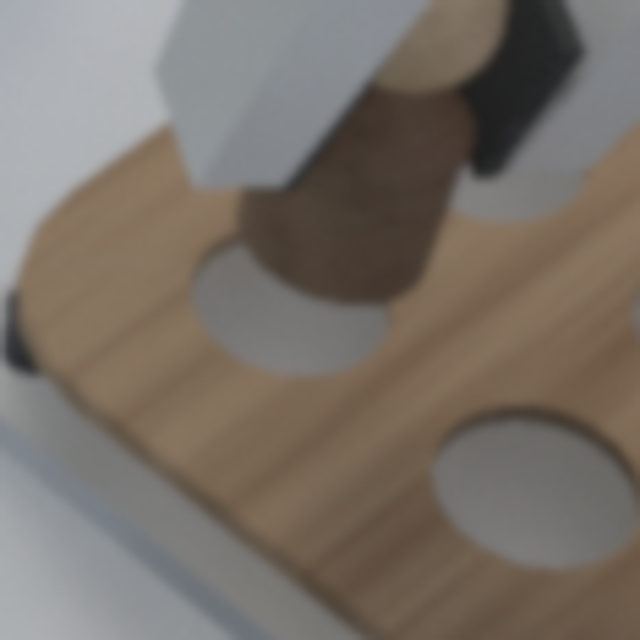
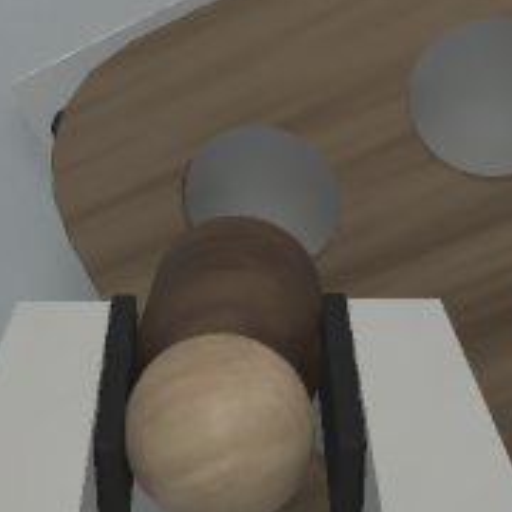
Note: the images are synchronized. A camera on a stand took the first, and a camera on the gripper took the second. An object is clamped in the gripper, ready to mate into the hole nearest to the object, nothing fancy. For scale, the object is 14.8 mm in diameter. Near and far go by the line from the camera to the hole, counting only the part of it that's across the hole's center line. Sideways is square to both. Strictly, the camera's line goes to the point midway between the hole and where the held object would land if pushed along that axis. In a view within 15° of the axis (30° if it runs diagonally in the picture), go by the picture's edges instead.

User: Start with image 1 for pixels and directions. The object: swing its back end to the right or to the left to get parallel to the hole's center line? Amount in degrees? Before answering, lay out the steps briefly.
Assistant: Leading end at [330, 239]
10 mm back along its center line: [362, 146]
If it were straight, that would be at [346, 150]
The difference has a component of 15.0 px to the right
At about 13.79 px/mm, that's 15.0 / 13.79 = 1.1 mm
Its back end leans asin(1.1 / 10) = 6° that way, so its leading end points to the left
=> 6 degrees left

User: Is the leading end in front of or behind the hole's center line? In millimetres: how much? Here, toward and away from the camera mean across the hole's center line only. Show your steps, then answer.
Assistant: Image 1: leading end at [330, 239], hole at [290, 298]
Image 2: leading end at [237, 293], hole at [259, 203]
Let g be the gap along the axis, d the offset away from image 1's camera, and s the offset to the right in image 1
s ≈ 2.2 mm
In image 1 it looks 5.0 mm out along the axis: 0.67 g + 0.75 d = 5.0
In image 2 it looks 8.0 mm out along the axis: 0.37 g - 0.93 d + 0.06 s = 8.0
Solving: g = 11.7 mm, d = -3.8 mm
=> 3.8 mm in front

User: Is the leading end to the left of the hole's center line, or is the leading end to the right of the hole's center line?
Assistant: right

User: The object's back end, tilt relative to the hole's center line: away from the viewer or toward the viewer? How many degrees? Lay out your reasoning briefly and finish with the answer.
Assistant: If it were straight, the object would be seen about 42° from end-on
It's seen about 48° from end-on
Its back end leans 48 - 42 = 6° away from the viewer, so its leading end points toward the viewer
=> 6 degrees away
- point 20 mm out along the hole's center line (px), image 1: [321, 124]
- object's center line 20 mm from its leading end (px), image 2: [223, 397]
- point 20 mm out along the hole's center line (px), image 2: [217, 284]
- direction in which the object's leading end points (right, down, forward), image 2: [0.05, -0.25, 0.97]
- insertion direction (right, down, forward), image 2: [0.18, -0.27, 0.95]
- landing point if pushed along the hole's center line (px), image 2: [259, 245]
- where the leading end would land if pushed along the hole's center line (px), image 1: [312, 340]

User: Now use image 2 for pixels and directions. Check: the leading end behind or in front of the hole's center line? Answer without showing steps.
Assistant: behind

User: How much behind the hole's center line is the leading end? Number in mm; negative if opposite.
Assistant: 3.9
